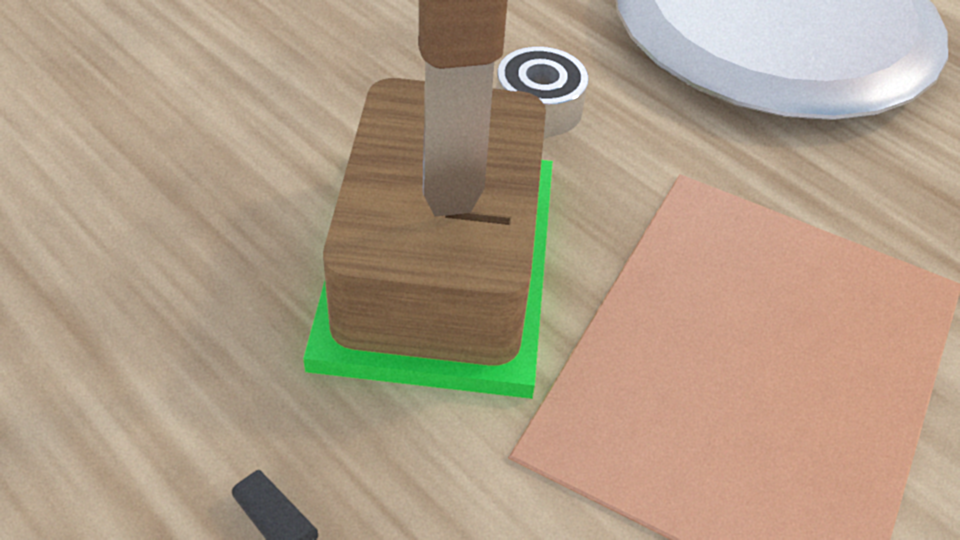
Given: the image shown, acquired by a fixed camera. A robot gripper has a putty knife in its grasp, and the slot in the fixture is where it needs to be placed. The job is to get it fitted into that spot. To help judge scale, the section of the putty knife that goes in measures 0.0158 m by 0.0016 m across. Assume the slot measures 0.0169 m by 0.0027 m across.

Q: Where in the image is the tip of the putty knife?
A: (452, 213)
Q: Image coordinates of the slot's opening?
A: (477, 216)
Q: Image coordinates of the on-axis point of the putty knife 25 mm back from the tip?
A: (456, 136)
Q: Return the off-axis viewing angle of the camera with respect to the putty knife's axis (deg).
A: 48.0 deg
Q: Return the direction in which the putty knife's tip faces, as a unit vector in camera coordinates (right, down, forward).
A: [-0.06, 0.70, 0.71]
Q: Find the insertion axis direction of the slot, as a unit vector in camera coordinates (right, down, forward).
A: [-0.06, 0.66, 0.75]
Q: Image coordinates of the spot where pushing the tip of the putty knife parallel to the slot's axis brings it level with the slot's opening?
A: (452, 216)
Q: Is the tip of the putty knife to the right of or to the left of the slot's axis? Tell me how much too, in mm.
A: Left, 6.5 mm
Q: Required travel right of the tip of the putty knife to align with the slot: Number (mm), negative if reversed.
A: 6.5
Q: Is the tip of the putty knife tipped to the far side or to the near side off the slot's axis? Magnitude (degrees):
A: Near side, 3.5 deg
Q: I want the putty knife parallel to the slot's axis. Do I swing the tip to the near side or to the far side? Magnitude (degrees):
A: Far side, 3.5 deg
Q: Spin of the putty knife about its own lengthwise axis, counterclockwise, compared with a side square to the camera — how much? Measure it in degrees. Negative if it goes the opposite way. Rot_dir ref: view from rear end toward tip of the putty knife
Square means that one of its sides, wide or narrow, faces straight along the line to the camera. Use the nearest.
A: 14.7
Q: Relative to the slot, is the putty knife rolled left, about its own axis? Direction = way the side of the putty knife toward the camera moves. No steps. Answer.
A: No
